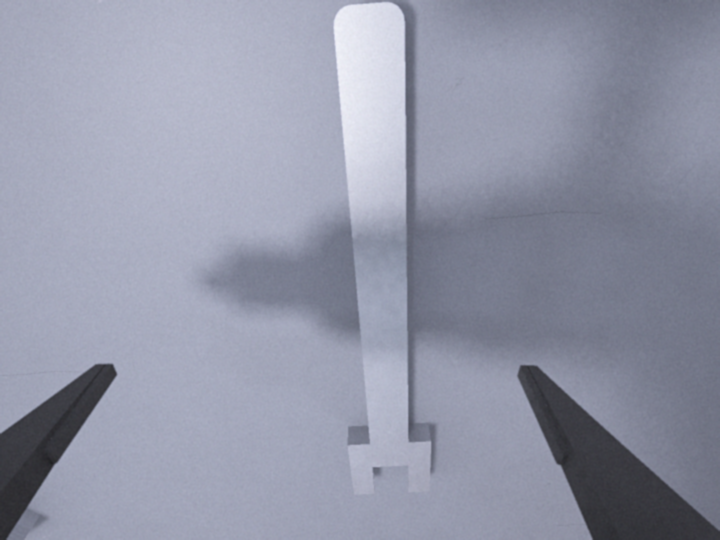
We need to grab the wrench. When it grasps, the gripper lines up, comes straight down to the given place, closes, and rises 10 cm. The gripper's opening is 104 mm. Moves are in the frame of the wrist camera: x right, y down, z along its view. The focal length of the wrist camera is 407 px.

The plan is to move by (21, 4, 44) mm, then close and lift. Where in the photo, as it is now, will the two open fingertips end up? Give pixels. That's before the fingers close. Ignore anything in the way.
(244, 349) and (527, 350)

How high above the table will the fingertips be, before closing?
5 mm

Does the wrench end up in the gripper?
Yes.
